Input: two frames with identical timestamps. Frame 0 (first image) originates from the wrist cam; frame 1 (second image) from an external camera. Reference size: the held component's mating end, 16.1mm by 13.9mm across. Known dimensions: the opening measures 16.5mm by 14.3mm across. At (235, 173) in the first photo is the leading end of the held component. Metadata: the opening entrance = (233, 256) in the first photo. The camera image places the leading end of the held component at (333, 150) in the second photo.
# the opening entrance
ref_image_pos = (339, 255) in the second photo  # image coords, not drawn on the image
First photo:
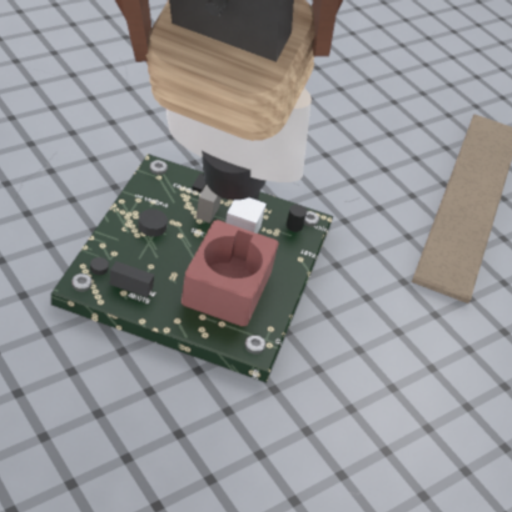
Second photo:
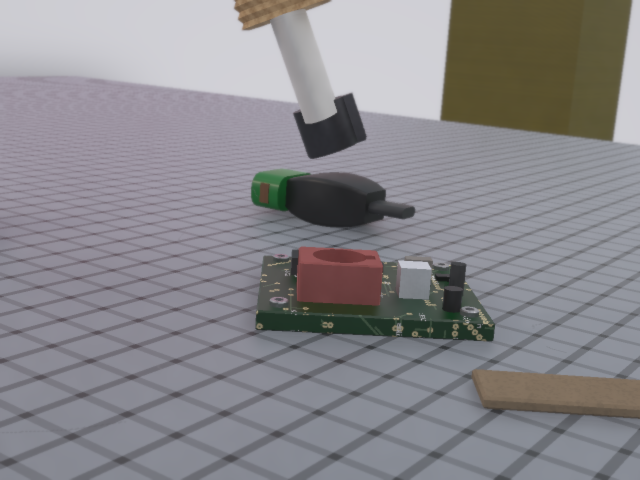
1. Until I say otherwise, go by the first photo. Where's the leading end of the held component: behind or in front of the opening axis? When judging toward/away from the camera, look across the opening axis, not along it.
in front

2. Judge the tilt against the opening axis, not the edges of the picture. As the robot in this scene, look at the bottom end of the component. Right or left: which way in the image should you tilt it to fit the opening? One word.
left

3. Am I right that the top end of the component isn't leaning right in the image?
Yes

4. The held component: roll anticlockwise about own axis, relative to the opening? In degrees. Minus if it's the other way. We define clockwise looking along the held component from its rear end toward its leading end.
-4.3

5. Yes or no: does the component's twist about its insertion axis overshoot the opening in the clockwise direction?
Yes

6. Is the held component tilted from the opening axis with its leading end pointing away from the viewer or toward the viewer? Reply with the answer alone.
away
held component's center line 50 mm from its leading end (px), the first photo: (231, 20)
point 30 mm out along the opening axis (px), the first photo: (252, 159)
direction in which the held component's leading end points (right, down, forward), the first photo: [0.01, 0.36, 0.93]
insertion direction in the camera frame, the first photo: [-0.15, 0.66, 0.74]
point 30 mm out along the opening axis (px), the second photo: (347, 142)
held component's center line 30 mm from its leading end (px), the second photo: (295, 37)
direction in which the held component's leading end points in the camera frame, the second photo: [0.33, 0.92, 0.20]
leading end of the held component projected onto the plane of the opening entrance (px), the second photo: (327, 253)
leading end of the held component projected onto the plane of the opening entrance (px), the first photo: (219, 262)
